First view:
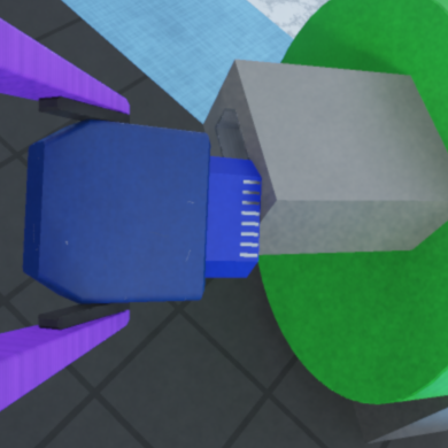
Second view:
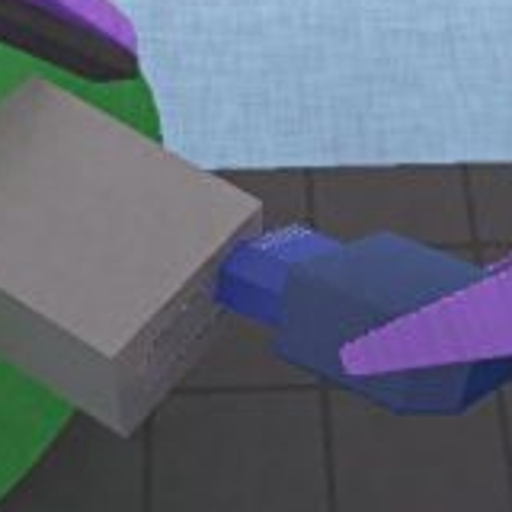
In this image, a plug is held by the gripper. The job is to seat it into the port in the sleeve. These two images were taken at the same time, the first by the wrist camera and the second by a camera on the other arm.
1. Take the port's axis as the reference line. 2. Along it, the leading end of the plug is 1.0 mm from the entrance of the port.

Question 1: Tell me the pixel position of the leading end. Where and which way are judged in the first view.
(247, 218)

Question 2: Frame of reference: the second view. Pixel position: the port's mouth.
(193, 321)

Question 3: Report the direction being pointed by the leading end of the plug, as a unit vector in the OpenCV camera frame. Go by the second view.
[-0.82, -0.40, 0.40]

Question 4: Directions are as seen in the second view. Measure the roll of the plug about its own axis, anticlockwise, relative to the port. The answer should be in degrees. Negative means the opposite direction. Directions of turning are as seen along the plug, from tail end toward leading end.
-32

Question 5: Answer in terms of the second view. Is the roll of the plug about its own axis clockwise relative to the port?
Yes

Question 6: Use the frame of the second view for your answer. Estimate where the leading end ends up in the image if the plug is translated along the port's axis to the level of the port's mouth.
(253, 255)

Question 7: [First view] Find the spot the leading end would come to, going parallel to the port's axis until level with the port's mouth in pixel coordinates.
(252, 218)

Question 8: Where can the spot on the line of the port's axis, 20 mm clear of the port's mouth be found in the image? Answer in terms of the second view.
(310, 392)

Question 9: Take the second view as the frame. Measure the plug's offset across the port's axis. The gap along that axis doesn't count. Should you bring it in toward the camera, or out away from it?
In toward the camera

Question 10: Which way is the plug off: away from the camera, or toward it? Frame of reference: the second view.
away

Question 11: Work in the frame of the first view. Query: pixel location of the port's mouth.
(235, 157)

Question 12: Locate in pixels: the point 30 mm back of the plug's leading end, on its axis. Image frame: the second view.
(441, 337)

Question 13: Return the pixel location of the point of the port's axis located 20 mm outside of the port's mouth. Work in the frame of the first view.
(134, 153)

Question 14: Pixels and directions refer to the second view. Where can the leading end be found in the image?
(259, 259)

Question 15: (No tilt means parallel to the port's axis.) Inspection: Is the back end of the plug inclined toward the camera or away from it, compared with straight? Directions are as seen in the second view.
The back end is inclined 6° toward the camera.

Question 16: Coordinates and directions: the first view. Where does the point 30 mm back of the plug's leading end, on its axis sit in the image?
(87, 211)

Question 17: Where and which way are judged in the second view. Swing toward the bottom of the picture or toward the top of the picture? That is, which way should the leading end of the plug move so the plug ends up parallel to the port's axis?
Up

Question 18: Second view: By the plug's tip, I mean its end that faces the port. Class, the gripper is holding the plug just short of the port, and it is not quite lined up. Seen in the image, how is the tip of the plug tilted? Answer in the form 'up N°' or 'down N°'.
down 6°

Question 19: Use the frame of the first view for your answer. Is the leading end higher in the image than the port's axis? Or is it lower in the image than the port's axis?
Lower
